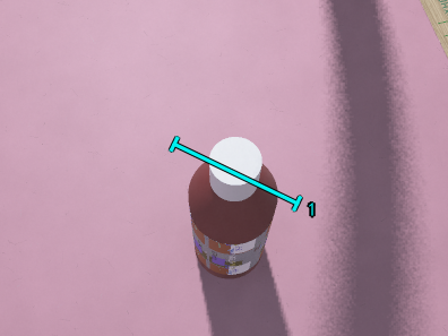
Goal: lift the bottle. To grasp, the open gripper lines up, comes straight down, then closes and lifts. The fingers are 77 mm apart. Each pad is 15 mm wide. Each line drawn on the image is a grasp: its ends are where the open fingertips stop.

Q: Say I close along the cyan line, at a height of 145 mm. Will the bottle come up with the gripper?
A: Yes.
